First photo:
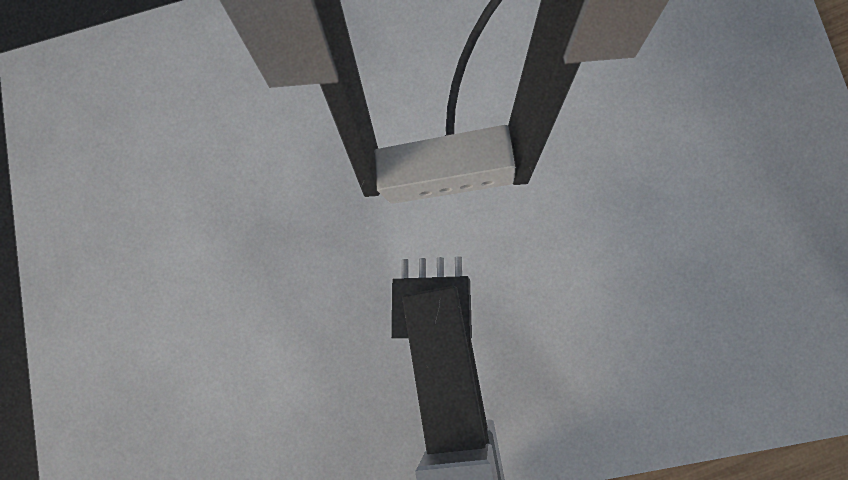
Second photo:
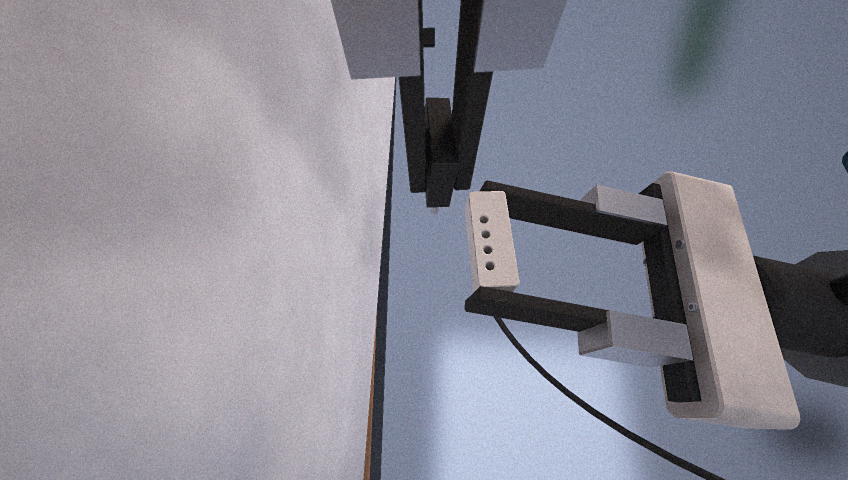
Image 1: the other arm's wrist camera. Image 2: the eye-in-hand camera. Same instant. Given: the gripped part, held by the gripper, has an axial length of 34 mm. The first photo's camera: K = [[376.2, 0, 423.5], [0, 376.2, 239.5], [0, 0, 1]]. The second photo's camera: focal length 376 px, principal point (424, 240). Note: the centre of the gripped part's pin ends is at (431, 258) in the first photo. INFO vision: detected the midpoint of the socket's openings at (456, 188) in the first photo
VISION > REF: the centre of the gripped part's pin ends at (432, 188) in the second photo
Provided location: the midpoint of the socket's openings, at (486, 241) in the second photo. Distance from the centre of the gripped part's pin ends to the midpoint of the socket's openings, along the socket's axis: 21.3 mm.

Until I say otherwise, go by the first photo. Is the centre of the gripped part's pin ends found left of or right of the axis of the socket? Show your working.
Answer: Leading end at (431, 258), socket at (456, 188)
Gap along the axis ≈ 21.3 mm
Pushed straight in, it lands at (426, 212)
Its miss has a component of 32.1 px left
Scale that way ≈ 2.39 px/mm
Offset = 32.1 / 2.39 = 13.4 mm
=> Left

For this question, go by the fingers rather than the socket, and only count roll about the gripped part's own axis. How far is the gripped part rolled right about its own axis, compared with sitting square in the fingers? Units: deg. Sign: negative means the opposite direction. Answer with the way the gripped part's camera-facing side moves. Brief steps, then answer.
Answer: Across its leading end, its midline runs from (402, 259) to (461, 256)
Square in the fingers, that would run from (402, 259) to (461, 257)
So it's rolled about 0°
=> 0

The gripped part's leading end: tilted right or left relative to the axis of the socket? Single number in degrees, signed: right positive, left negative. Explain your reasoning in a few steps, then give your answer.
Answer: Leading end at (431, 258)
10 mm back along its center line: (431, 280)
If it were straight, that would be at (433, 280)
The difference has a component of 2.2 px left
At about 2.28 px/mm, that's 2.2 / 2.28 = 1.0 mm
Its back end leans asin(1.0 / 10) = 6° that way, so its leading end points right
=> 6

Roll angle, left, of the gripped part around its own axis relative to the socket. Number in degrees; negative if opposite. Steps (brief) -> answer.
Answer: Across its leading end, its midline runs from (402, 259) to (461, 256)
Matched to the socket, that would run from (402, 259) to (461, 257)
So it's rolled about 1° left
=> 1

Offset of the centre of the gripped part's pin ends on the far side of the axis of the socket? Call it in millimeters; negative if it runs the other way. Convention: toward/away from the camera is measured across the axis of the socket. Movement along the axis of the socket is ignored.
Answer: 27.4

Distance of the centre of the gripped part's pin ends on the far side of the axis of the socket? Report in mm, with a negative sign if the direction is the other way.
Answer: 27.4

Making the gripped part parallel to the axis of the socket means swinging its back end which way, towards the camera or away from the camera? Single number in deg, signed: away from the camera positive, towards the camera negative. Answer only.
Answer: 3

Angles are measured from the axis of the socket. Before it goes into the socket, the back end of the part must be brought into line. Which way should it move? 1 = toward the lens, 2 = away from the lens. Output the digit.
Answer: 2
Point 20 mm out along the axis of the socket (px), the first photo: (462, 239)
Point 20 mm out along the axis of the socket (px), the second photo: (494, 222)
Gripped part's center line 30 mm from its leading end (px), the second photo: (440, 137)
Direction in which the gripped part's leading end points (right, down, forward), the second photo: [-0.08, 0.50, 0.86]
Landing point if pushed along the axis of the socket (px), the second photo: (430, 212)

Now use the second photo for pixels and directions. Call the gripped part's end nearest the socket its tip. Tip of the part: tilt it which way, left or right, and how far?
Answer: 2° to the right

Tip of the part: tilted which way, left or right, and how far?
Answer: 2° to the left

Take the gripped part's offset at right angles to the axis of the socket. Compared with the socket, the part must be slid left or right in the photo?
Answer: Right

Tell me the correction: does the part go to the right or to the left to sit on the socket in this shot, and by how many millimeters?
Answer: To the right, 29.2 millimeters
